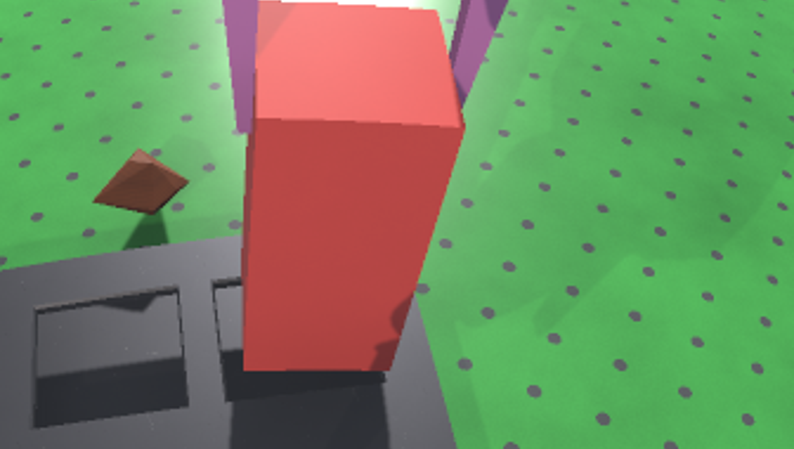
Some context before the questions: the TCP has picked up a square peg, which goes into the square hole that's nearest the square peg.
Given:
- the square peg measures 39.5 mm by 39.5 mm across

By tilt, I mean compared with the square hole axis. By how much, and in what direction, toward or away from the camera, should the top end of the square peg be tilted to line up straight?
3° away from the camera
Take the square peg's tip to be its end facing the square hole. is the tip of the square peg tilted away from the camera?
yes
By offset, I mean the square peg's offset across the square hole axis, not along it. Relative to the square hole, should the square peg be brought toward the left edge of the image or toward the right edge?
It should be brought toward the left edge.
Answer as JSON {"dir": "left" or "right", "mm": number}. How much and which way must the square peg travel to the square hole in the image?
{"dir": "left", "mm": 5.1}
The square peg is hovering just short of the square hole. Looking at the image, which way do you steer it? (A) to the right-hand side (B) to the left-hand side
B
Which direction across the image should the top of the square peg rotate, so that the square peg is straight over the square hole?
Left
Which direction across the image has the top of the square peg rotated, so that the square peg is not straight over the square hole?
Right
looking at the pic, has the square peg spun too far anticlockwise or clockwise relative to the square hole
clockwise
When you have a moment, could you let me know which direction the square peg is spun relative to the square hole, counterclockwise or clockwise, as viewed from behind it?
Clockwise
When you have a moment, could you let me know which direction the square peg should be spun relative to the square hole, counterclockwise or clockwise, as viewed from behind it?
Counterclockwise
